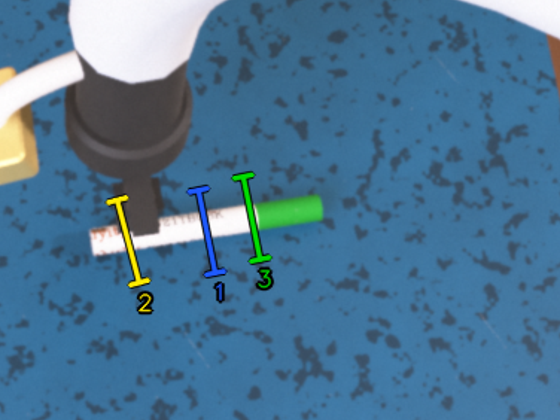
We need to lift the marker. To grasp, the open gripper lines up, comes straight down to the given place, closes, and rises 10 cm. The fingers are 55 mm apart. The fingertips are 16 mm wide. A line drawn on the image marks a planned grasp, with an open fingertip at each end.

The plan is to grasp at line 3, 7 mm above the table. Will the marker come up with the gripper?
Yes
